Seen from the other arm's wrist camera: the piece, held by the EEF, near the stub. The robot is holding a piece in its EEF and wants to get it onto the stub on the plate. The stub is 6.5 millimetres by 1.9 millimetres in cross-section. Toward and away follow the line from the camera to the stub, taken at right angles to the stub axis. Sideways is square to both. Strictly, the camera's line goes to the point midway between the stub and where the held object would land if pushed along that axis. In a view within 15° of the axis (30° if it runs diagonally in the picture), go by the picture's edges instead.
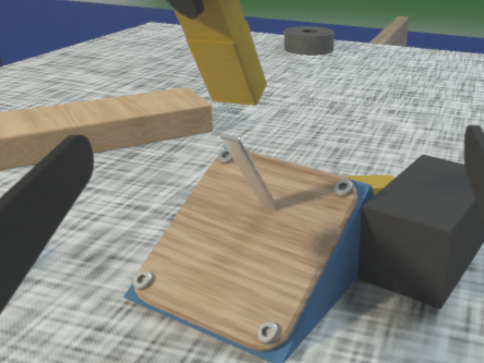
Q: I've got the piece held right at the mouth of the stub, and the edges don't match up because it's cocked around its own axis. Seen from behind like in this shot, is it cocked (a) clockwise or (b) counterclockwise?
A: b

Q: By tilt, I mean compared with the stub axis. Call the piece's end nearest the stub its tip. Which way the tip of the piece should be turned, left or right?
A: It should be turned to the right.

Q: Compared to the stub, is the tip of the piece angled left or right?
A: Left.

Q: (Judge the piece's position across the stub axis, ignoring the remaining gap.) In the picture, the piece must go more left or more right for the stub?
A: More left
